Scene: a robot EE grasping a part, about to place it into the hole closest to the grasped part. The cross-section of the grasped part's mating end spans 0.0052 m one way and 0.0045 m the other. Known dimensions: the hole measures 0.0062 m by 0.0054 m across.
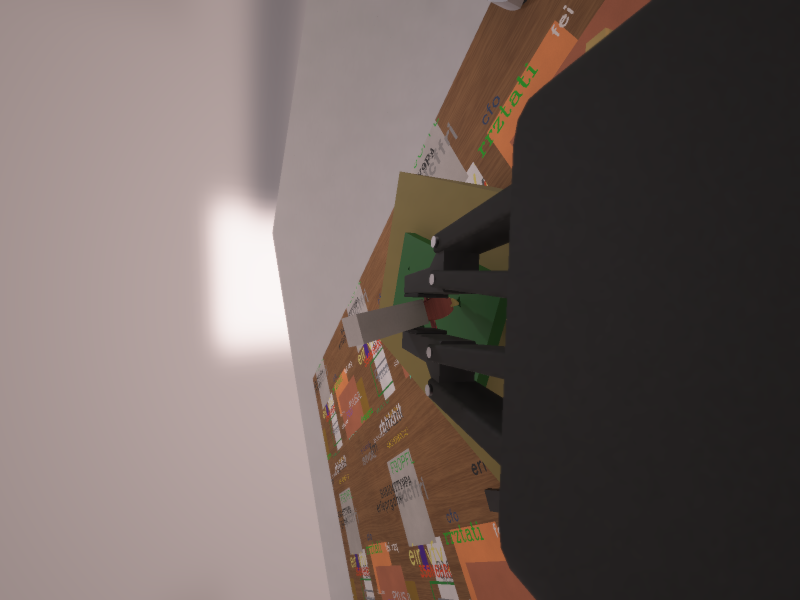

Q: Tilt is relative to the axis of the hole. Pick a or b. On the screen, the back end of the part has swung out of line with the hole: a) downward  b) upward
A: a
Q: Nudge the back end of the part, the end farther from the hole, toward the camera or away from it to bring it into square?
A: Away from it
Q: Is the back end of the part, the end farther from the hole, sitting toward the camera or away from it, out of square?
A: Toward the camera
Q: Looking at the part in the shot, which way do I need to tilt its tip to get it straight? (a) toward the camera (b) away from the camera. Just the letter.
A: a
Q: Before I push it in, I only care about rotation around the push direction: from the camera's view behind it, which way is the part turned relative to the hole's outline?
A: Counterclockwise
